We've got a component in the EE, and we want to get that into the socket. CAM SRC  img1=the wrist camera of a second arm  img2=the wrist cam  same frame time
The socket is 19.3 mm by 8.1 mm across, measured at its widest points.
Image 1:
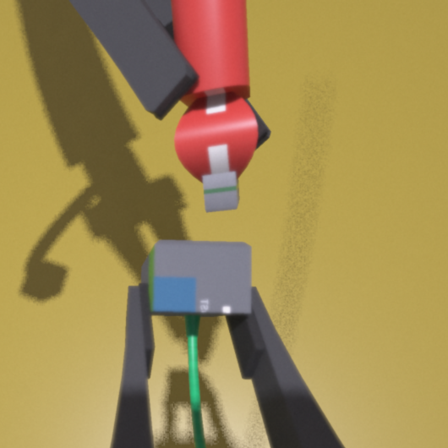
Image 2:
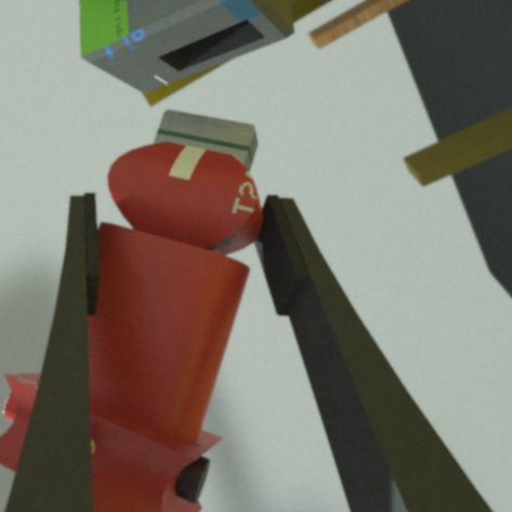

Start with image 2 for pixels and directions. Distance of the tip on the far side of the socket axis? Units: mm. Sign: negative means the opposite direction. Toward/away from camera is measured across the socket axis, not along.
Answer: 8.2
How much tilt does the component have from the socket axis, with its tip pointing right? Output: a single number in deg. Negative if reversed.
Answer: 21
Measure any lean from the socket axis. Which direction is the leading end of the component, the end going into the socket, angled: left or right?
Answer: right
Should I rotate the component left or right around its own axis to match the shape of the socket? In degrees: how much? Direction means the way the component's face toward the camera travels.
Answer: Left, 19°
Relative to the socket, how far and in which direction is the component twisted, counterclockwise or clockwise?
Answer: It's twisted 19° clockwise.
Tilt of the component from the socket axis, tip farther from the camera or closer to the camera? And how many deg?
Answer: 0°
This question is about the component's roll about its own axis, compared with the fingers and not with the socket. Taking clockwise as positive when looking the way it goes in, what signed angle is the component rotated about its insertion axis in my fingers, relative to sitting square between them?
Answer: -25°
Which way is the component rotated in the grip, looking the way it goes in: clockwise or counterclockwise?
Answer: counterclockwise
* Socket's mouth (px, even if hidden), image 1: (193, 256)
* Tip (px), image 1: (223, 207)
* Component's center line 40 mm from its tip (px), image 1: (212, 37)
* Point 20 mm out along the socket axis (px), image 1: (194, 184)
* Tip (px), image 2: (212, 124)
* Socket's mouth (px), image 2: (210, 47)
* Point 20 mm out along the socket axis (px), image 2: (218, 143)
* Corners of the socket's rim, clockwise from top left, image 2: (157, 57), (247, 19), (265, 37), (178, 71)
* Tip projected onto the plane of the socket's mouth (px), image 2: (207, 68)
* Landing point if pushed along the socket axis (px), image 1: (223, 254)
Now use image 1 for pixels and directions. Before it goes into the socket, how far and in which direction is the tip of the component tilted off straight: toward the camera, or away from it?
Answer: 21° away from the camera
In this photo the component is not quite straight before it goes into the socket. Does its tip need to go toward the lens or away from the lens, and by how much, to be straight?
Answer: Toward the lens, 21°
